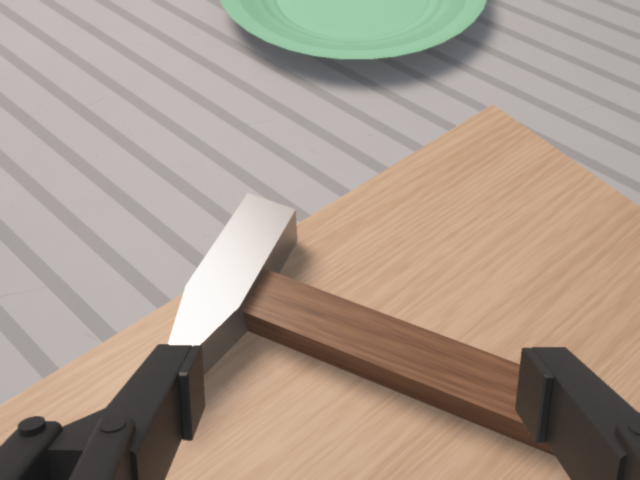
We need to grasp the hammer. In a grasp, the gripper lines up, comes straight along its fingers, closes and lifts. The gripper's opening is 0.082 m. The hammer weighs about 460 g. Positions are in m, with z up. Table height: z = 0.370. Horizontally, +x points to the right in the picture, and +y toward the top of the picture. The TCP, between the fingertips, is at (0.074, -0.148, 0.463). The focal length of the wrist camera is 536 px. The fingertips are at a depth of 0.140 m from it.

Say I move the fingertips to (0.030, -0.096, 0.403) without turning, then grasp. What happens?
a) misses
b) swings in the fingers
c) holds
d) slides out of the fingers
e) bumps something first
d
